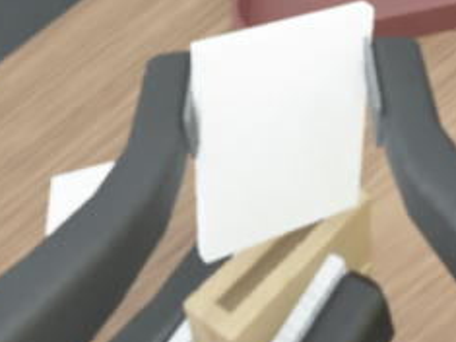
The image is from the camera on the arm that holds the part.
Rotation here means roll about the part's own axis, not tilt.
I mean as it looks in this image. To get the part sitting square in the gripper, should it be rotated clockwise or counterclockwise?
Clockwise

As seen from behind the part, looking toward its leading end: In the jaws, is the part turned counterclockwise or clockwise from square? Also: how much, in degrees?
30° counterclockwise
